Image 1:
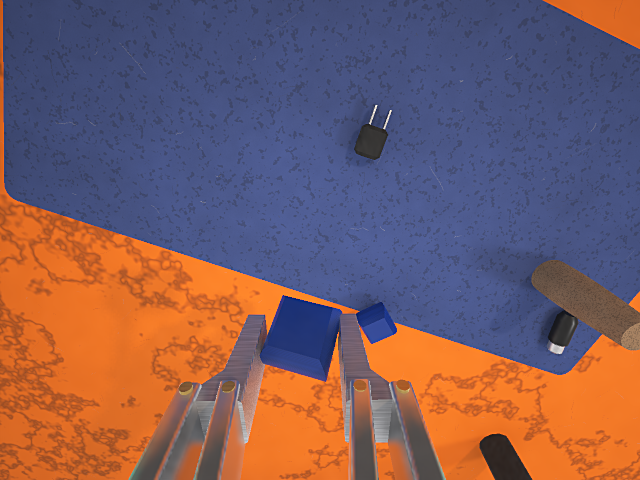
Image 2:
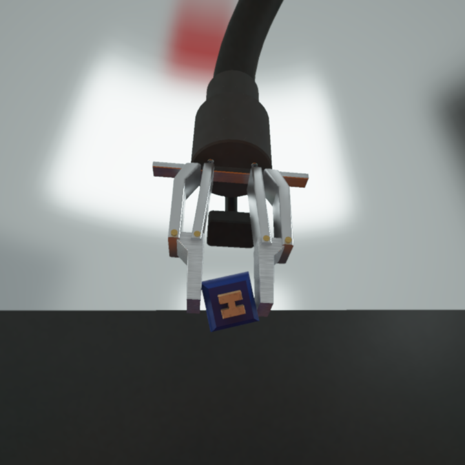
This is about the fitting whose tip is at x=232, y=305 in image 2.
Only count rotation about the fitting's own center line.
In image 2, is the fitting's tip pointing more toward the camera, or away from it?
Toward
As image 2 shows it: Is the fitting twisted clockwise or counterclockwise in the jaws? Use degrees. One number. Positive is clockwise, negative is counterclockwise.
-15.5
